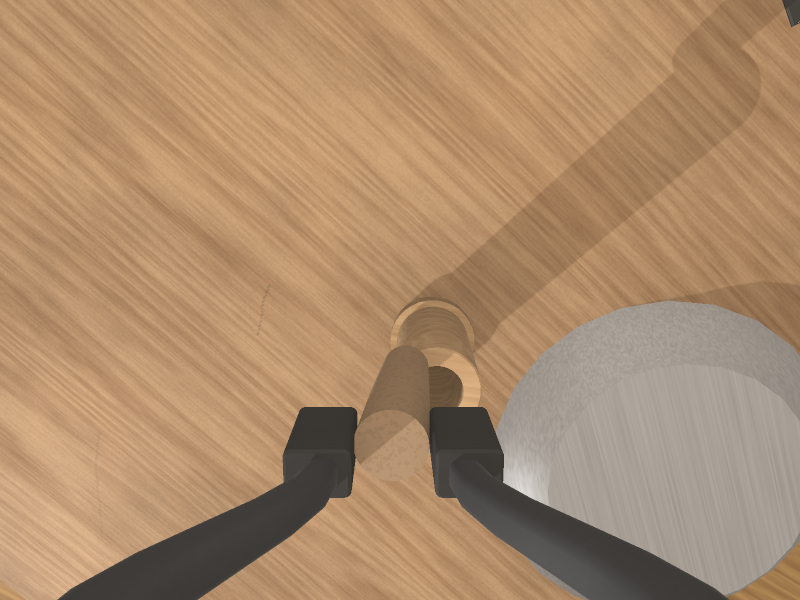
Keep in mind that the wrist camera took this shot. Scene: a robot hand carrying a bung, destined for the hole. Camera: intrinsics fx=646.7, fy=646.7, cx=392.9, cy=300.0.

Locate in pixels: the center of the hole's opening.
[436, 391]
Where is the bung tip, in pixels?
[406, 367]
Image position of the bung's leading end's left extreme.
[383, 367]
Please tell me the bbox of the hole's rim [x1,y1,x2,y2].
[410, 366, 463, 416]
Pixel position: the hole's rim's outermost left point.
[410, 392]
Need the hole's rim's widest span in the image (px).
53 px
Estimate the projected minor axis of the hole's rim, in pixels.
50 px
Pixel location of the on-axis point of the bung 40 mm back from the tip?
[392, 437]
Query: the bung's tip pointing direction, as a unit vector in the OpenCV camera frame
[0.08, -0.21, 0.97]
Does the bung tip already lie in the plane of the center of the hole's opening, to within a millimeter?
Yes
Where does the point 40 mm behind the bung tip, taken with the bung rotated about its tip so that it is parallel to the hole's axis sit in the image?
[402, 437]
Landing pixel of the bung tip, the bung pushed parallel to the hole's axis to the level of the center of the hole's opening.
[406, 366]
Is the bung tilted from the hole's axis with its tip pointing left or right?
Right
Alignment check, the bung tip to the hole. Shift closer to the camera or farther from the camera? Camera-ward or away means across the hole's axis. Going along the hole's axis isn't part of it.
Farther
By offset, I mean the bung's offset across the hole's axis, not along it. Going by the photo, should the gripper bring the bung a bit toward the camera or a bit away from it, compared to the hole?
A bit away from the camera, 6.5 mm.
